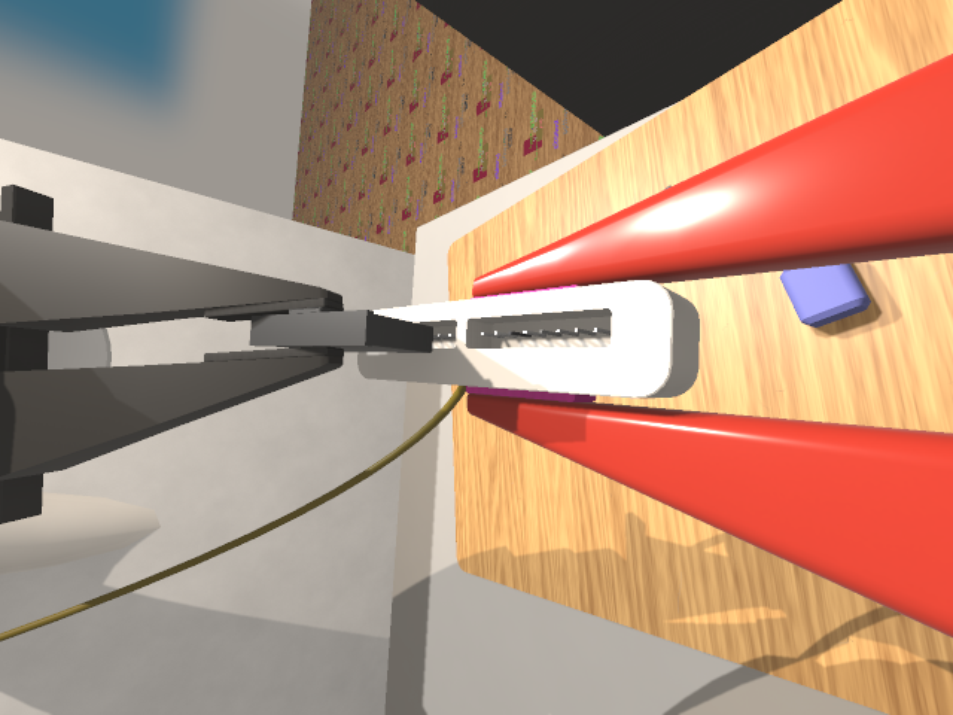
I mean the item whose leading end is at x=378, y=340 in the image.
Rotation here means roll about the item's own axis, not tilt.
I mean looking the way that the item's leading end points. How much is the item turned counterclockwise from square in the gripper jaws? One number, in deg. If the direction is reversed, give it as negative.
-4

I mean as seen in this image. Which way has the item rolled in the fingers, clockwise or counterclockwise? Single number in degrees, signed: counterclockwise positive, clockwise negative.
-4

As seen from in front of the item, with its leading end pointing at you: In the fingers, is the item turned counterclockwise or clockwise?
Counterclockwise

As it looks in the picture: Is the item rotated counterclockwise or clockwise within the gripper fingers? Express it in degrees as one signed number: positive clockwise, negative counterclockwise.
+4
